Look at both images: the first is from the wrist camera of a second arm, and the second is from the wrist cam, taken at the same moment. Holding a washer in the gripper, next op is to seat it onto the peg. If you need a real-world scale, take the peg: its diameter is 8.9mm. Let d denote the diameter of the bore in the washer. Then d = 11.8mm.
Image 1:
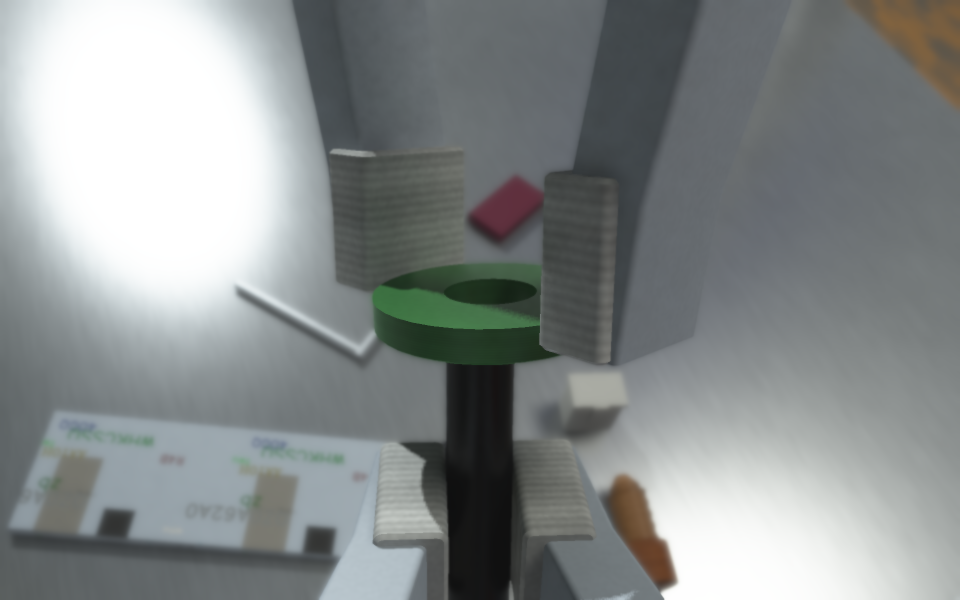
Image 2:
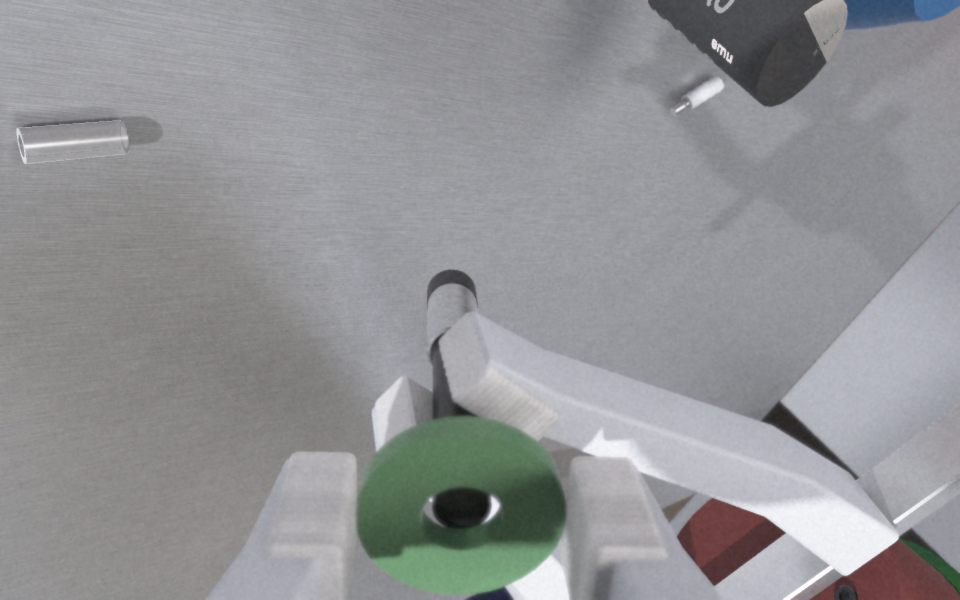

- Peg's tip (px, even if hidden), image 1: (480, 332)
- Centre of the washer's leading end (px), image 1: (490, 323)
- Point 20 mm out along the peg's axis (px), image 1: (481, 172)
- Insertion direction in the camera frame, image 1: [-0.01, 0.97, 0.26]
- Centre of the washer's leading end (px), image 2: (460, 498)
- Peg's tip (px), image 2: (462, 506)
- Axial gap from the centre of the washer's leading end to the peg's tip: 0.8 mm
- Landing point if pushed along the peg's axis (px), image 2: (460, 495)
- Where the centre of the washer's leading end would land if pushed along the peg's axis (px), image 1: (490, 328)
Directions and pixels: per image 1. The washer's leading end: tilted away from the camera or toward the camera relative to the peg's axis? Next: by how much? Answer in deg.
2 degrees away
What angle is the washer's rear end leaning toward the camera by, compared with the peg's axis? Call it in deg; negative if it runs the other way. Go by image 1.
2
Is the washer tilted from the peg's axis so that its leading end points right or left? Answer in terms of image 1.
Right
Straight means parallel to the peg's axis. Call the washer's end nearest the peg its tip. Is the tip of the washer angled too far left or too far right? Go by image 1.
Too far right
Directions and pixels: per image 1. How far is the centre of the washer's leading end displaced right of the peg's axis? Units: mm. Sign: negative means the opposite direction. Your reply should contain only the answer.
1.3
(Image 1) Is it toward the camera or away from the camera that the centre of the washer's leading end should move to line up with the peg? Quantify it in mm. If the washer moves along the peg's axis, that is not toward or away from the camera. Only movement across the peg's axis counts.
1.7 mm toward
